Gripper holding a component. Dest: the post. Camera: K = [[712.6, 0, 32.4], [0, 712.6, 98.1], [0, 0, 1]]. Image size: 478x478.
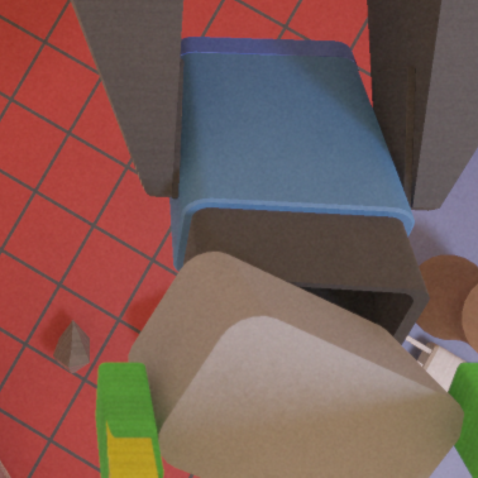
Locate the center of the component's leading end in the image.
[262, 354]
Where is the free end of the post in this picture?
[301, 317]
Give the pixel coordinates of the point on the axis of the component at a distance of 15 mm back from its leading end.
[299, 410]
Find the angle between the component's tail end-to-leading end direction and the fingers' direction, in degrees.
13
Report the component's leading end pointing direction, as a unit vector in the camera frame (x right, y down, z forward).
[-0.11, -0.28, 0.96]
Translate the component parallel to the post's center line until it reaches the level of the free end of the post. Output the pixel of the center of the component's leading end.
[256, 314]
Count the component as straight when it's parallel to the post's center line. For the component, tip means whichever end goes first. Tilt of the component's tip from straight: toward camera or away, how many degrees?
Away, 22°
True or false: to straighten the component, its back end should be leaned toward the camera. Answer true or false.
false
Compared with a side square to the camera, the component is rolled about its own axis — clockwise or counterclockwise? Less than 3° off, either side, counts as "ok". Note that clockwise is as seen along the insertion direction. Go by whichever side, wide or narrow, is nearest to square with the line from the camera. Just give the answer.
counterclockwise
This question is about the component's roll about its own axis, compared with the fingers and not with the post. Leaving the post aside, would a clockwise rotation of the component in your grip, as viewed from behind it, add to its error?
Yes
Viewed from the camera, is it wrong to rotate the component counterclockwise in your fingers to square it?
No
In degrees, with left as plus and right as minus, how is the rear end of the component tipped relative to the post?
-18°
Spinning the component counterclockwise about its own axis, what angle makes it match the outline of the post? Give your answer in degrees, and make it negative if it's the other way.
31
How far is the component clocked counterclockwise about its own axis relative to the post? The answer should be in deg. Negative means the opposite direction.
-31
